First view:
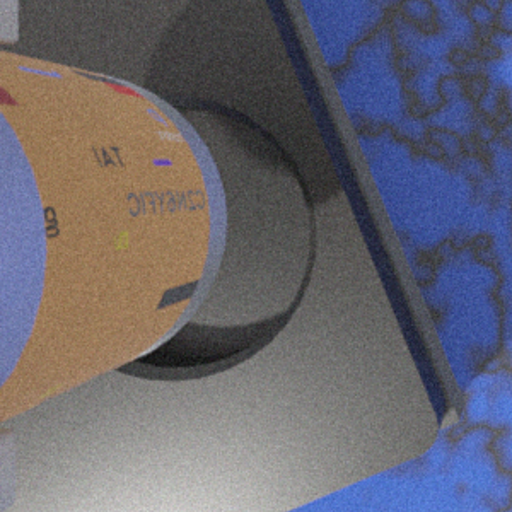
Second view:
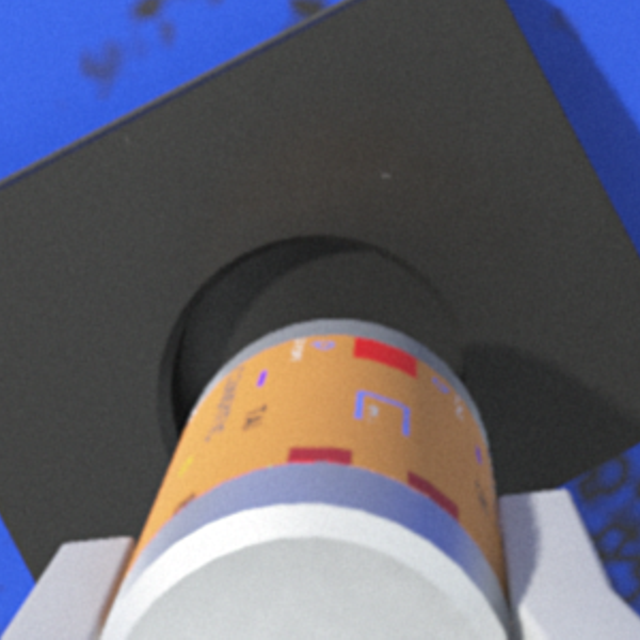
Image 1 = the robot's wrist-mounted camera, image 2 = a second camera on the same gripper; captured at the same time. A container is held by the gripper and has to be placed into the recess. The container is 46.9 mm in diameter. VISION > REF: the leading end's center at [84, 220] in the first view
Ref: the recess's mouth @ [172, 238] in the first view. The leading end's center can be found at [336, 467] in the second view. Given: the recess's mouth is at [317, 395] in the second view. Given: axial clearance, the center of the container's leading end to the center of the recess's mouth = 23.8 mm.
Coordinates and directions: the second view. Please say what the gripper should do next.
Move the container 5 mm left. Then guide it straight in.
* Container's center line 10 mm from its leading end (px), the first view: [35, 226]
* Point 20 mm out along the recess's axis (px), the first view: [104, 250]
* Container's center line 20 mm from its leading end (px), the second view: [325, 555]
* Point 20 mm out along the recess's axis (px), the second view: [306, 460]
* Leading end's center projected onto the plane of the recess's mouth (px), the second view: [345, 388]
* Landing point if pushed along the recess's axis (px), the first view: [169, 212]

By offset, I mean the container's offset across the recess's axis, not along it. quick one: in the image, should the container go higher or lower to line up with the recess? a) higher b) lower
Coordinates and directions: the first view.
b

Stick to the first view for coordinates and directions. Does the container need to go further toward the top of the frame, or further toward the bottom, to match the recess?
Further toward the bottom
